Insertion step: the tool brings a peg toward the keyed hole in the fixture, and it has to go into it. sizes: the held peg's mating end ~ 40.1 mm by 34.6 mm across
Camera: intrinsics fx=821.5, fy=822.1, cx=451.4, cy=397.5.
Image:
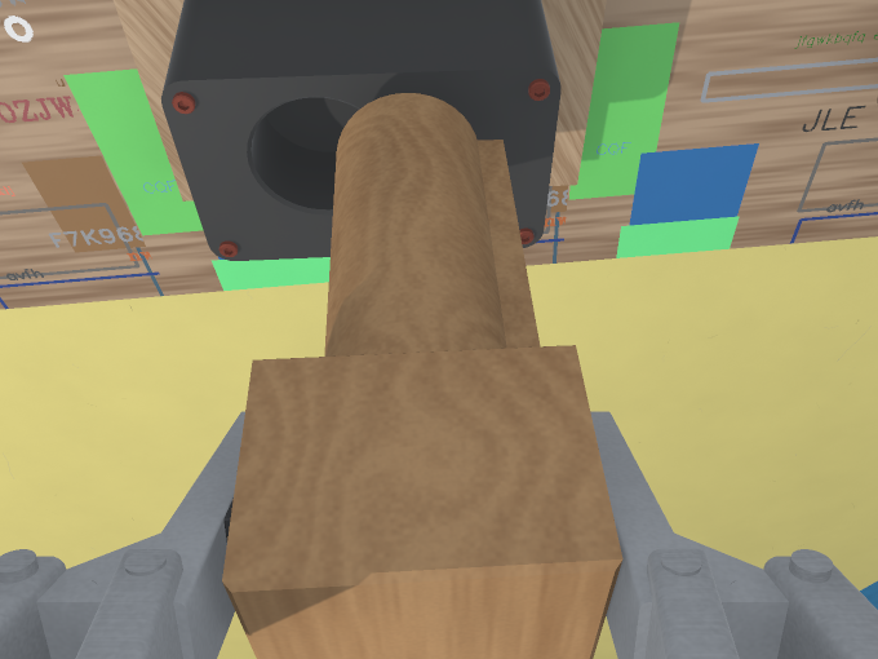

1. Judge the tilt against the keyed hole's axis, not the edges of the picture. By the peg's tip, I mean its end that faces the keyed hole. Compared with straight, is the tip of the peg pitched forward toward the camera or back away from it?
The tip is pitched back away from the camera.
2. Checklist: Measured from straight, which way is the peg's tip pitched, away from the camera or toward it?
The tip is pitched 6° away from the camera.
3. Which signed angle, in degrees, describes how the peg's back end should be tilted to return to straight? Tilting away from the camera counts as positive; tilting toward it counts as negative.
+6°
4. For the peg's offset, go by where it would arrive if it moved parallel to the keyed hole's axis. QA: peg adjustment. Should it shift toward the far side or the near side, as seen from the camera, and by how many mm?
Far side, 10 mm
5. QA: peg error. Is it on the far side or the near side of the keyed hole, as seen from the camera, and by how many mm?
Near side, 10 mm
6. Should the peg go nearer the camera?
No
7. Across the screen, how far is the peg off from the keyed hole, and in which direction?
22 mm to the right
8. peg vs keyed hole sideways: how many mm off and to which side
22 mm, right
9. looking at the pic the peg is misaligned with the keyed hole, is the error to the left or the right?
to the right
